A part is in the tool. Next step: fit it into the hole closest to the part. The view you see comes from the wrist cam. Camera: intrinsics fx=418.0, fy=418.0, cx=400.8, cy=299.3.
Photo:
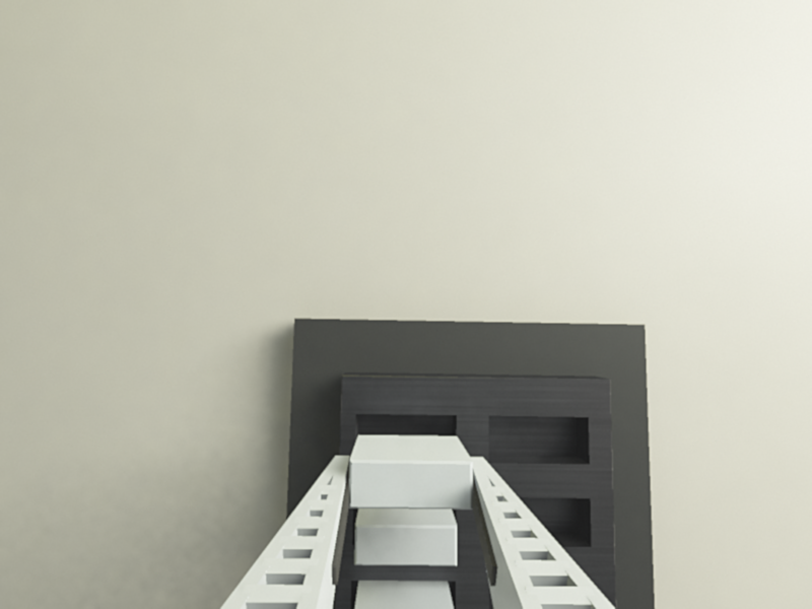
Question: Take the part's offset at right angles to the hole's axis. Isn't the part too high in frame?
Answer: No
